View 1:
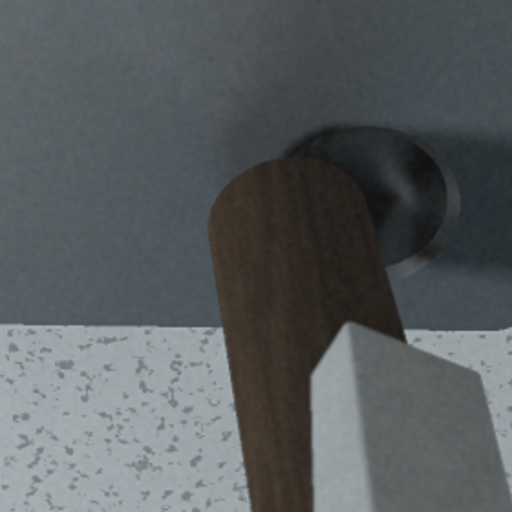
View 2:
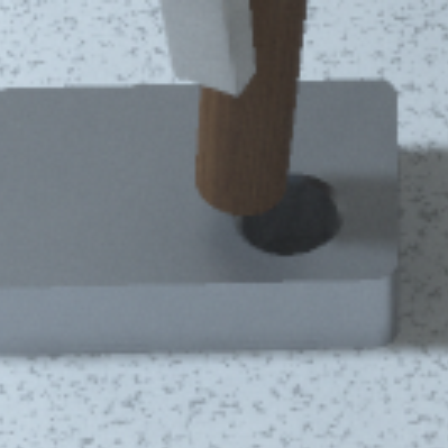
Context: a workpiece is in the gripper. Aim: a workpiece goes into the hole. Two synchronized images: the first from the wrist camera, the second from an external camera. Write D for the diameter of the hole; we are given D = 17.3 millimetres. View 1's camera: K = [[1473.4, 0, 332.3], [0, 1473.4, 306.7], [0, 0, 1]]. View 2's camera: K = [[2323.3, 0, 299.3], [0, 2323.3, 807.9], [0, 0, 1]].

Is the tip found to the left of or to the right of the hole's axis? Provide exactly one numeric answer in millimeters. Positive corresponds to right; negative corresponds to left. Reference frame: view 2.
-8.1
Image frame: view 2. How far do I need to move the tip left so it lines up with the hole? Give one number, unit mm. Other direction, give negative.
-8.1
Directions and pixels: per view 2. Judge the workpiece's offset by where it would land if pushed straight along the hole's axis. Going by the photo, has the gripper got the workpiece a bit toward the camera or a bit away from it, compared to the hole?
A bit away from the camera, 3.0 mm.
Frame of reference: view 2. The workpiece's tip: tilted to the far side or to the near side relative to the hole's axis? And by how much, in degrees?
Far side, 4°
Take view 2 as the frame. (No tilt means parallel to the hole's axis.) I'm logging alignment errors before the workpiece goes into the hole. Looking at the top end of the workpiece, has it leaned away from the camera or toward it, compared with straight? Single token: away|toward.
toward
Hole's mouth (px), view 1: (365, 208)
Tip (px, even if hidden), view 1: (285, 212)
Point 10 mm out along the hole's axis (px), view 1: (369, 264)
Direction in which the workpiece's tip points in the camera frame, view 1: [-0.16, -0.64, 0.75]
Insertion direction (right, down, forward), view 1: [-0.02, -0.60, 0.80]
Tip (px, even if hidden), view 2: (240, 188)
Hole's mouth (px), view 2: (289, 214)
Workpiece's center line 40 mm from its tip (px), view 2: (255, 13)
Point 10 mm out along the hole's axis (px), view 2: (285, 171)
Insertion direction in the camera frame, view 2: [0.05, 0.50, 0.86]
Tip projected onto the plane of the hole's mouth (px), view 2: (242, 205)
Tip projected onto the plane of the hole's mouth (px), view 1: (285, 189)
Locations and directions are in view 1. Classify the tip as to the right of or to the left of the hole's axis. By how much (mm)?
Left, 8.1 mm
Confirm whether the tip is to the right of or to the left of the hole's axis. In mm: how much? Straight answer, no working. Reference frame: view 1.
Left, 8.1 mm
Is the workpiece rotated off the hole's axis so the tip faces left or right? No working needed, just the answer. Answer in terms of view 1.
Left
